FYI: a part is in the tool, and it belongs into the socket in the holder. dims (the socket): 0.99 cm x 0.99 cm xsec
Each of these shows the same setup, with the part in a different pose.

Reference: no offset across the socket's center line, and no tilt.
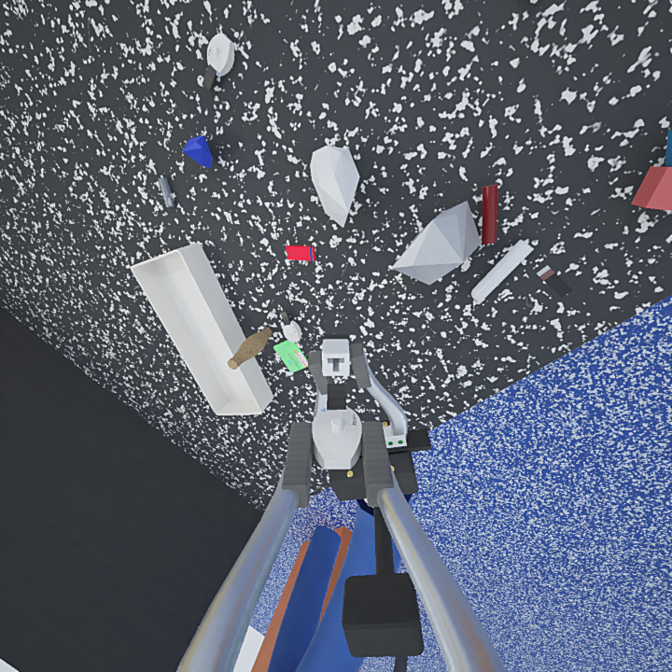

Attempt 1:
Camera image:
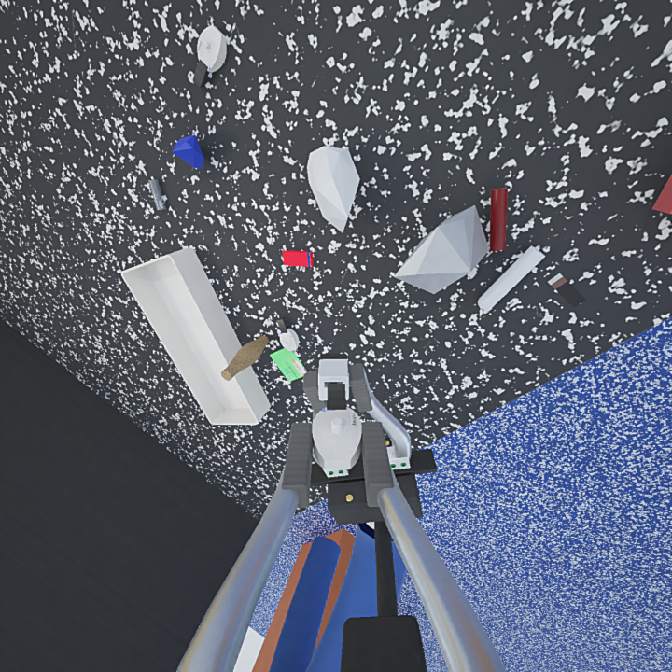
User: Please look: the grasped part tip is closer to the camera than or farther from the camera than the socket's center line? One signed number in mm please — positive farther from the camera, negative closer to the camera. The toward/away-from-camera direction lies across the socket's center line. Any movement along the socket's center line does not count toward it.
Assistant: -2
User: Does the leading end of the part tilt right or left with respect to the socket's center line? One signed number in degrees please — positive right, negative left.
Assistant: 0
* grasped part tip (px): (336, 390)
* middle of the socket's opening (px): (333, 389)
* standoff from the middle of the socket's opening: 3 mm

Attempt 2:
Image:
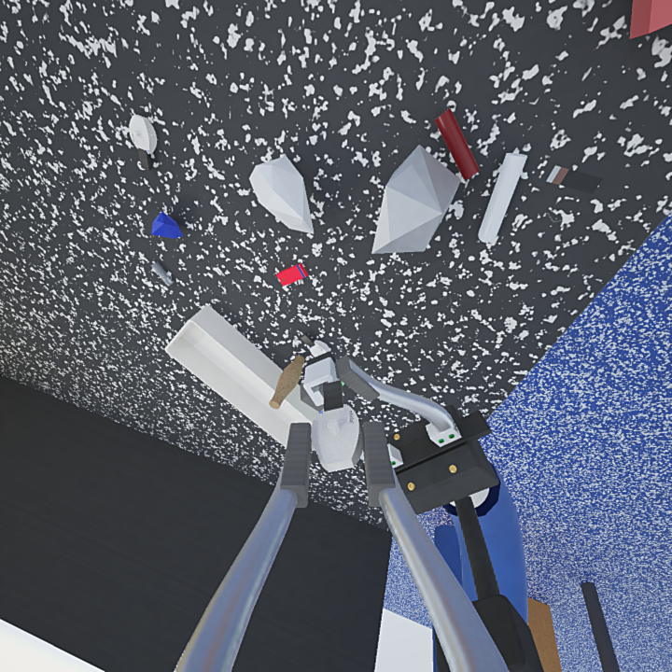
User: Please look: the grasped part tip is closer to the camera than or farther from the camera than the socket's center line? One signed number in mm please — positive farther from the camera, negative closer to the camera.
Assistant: -2
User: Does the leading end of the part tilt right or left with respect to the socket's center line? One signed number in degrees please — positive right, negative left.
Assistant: -3
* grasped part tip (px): (333, 388)
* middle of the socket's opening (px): (323, 391)
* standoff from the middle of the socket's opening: 0 mm

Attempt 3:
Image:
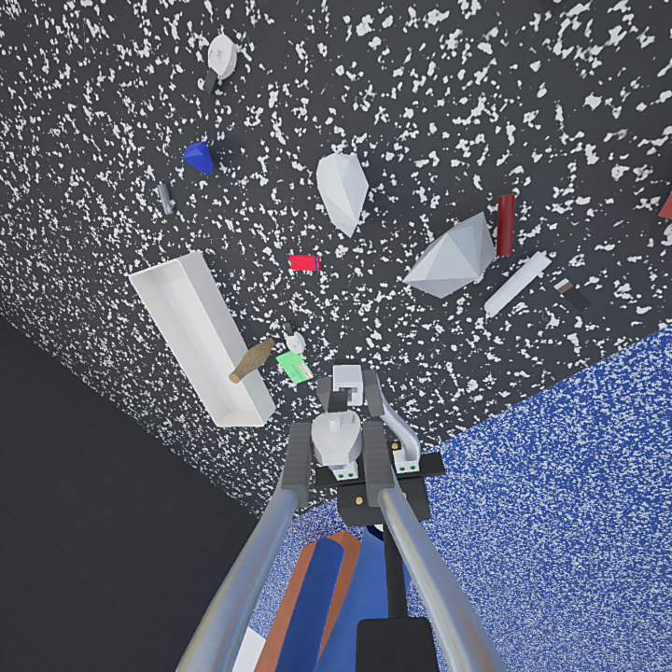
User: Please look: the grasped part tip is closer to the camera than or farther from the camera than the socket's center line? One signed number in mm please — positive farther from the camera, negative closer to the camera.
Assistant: -2
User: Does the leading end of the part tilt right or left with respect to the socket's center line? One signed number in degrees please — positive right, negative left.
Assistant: +3
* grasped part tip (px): (339, 398)
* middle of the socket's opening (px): (348, 394)
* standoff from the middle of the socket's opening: 5 mm

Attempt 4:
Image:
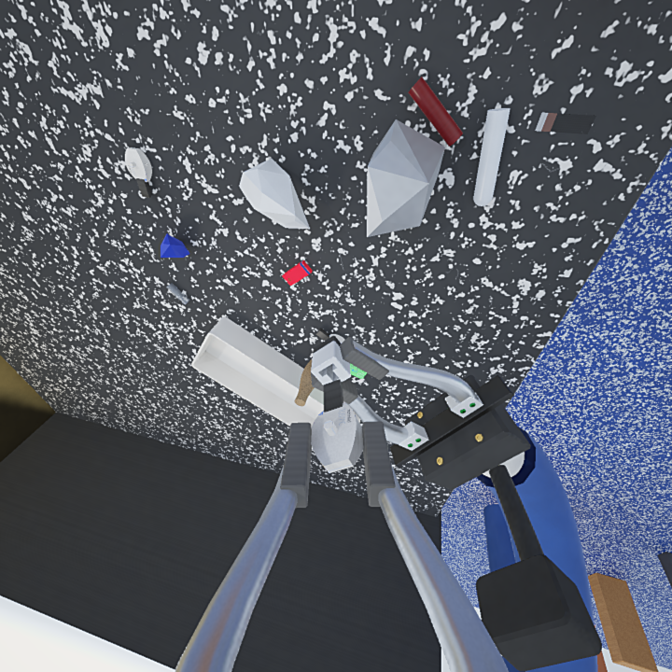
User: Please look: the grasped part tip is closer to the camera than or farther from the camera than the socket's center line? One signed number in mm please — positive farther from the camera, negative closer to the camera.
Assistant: +3
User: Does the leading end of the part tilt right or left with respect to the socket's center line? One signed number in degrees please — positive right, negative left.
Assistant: -1
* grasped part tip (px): (335, 387)
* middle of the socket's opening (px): (331, 373)
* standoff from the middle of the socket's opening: 8 mm

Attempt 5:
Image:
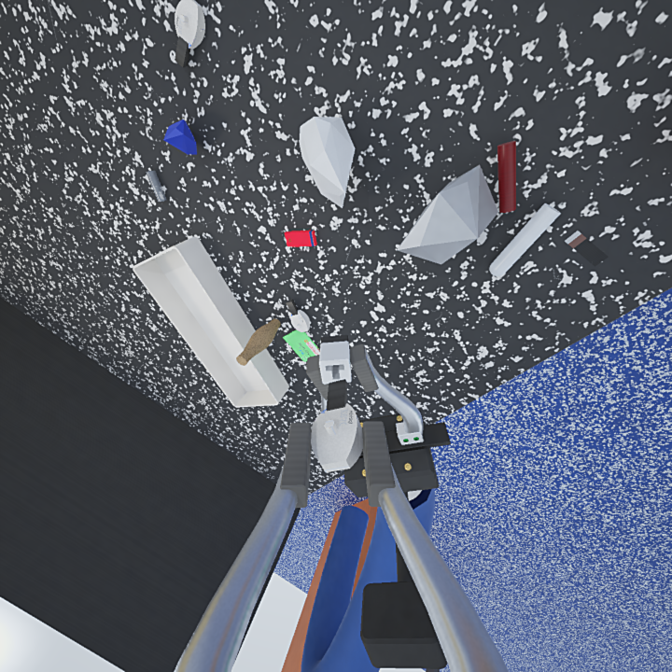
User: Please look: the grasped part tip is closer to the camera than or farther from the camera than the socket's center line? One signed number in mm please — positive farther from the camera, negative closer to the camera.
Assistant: +3
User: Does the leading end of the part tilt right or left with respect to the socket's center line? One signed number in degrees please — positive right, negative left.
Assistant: +2
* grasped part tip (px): (340, 386)
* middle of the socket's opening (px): (335, 372)
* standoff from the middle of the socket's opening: 8 mm

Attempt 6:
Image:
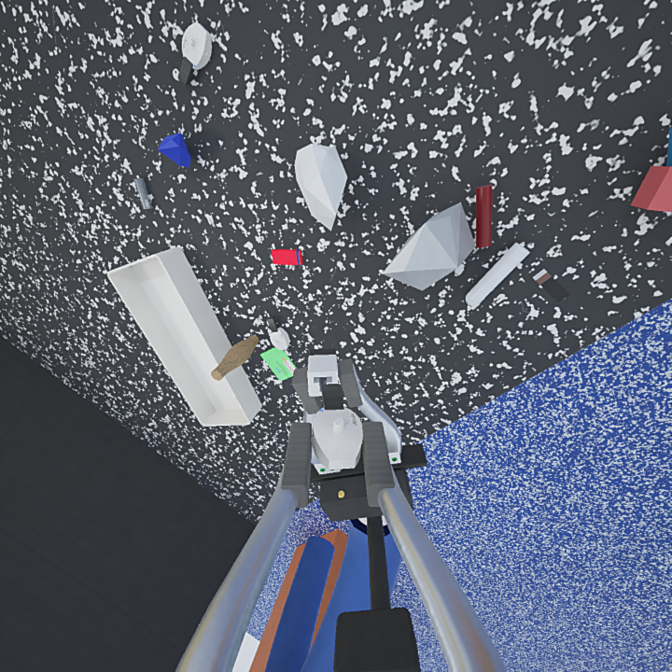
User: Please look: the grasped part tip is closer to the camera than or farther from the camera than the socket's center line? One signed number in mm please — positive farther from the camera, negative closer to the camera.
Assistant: 0
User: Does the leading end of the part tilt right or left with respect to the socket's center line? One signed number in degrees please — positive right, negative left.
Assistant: -5
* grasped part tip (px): (329, 390)
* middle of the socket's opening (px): (323, 384)
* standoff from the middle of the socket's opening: 5 mm

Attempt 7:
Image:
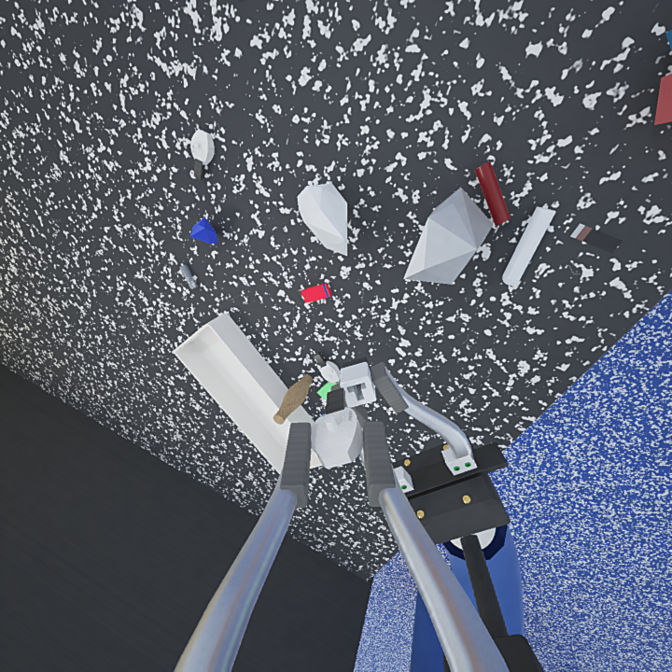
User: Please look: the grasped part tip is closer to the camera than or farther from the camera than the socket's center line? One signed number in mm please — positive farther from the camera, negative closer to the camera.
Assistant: +1
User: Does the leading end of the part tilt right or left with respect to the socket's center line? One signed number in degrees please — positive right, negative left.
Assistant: -1
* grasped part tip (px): (338, 396)
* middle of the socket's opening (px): (358, 392)
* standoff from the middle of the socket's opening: 3 mm
